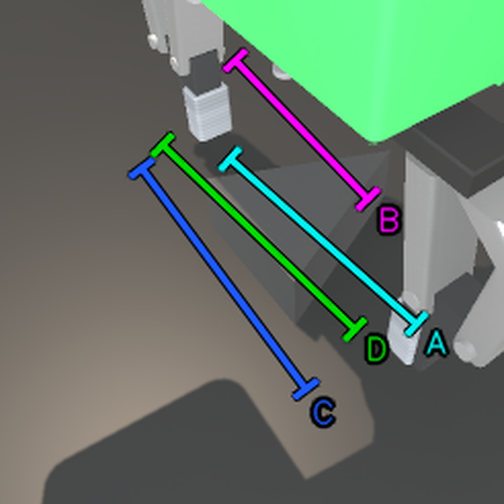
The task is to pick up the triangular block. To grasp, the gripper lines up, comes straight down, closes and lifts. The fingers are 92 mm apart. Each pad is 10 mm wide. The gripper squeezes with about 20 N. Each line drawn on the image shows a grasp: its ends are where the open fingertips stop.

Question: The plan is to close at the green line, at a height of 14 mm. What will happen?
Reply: It's held firmly, and lifts cleanly.
